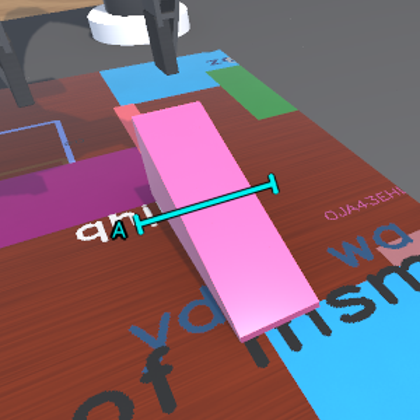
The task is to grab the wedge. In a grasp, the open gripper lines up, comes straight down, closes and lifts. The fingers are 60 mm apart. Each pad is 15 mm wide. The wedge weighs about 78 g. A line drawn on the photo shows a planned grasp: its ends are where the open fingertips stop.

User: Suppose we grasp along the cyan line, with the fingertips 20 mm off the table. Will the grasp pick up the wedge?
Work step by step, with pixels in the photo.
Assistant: Open fingertips: (138, 224) and (273, 183)
Way in: clear.
The fingers overlap it by 8 mm from their tips.
Width at the pads: 32 mm
Once gripped, the pads press on it head-on.
Weight: about 78 g
Center of mass: (205, 198), 12 mm horizontally from the middle of where it's gripped
The pads can hold that.
Answer: Yes.
